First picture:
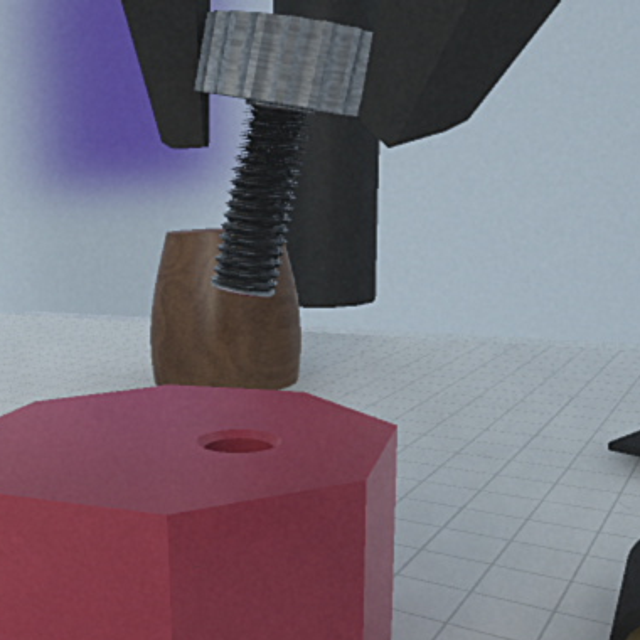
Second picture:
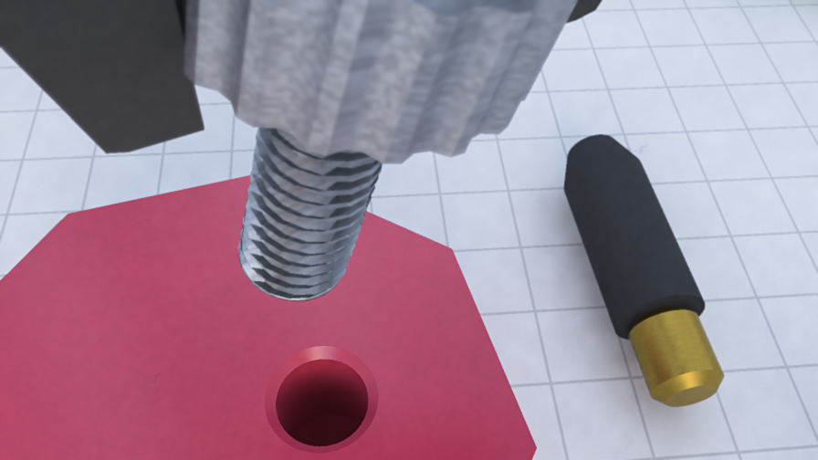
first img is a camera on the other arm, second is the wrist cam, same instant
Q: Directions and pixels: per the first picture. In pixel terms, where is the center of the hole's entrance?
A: (238, 440)
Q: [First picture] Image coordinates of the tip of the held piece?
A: (242, 289)
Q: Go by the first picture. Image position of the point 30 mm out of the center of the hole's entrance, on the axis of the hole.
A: (234, 238)
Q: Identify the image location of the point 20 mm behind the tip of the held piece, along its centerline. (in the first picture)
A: (270, 151)
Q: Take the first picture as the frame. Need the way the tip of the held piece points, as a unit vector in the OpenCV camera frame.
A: [-0.15, 0.93, 0.35]
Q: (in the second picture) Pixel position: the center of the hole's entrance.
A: (321, 397)
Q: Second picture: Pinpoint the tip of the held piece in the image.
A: (292, 258)
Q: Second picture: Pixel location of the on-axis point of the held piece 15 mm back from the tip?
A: (321, 144)
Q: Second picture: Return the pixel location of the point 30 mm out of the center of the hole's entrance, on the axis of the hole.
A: (301, 246)
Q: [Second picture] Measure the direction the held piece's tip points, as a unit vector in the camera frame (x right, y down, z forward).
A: [-0.26, 0.60, 0.76]
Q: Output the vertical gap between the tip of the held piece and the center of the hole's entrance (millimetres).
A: 22.3
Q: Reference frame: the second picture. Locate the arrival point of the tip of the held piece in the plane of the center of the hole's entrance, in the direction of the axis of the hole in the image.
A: (309, 364)
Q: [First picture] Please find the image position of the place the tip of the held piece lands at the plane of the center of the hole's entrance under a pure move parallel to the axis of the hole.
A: (244, 433)
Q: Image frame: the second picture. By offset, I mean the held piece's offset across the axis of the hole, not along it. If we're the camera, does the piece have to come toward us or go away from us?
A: toward us
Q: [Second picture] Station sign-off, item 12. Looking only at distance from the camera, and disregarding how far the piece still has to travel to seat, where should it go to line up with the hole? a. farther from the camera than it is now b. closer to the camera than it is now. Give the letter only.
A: b
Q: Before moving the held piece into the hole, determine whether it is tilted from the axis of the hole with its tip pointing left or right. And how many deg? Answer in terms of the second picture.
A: 13° left
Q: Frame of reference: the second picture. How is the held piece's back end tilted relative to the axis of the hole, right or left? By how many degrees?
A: 13° right
